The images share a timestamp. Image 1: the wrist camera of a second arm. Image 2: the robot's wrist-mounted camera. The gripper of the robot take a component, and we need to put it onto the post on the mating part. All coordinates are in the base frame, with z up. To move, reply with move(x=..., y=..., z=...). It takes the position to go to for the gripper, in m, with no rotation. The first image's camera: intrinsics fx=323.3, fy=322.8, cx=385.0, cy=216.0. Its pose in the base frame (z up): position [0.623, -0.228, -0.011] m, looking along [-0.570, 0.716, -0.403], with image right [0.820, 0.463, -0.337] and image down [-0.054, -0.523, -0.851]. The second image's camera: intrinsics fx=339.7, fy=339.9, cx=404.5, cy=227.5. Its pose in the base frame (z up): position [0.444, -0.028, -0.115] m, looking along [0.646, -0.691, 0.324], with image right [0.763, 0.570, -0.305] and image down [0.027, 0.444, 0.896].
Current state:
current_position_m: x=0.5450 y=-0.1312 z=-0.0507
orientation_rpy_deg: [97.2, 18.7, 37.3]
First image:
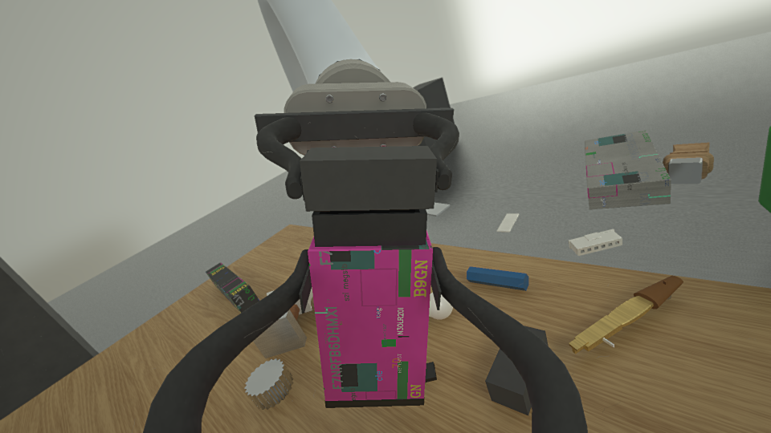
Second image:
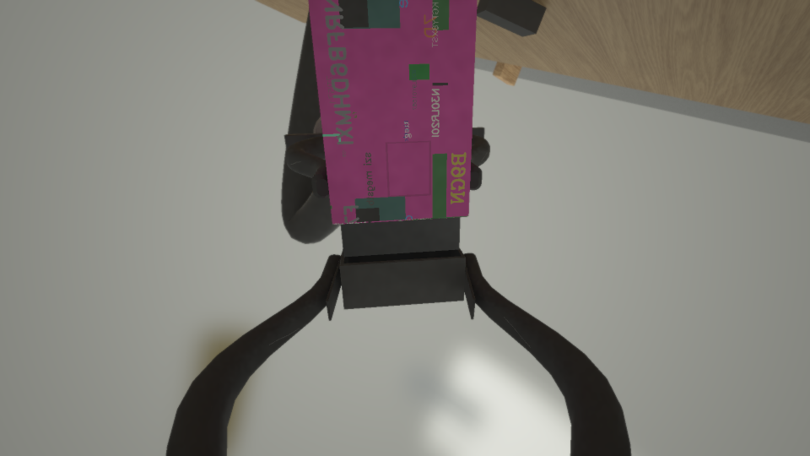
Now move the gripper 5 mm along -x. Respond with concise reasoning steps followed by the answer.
Now at x=0.5450 y=-0.1312 z=-0.0507
Move by x=-0.0050 y=0.0000 z=0.0000
x: 0.5450 - 0.0050 = 0.5400
y: -0.1312 + 0.0000 = -0.1312
z: -0.0507 + 0.0000 = -0.0507
Answer: move(x=0.5400, y=-0.1312, z=-0.0507)

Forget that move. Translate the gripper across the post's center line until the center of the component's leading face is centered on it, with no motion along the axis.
move(x=0.5448, y=-0.1314, z=-0.0506)
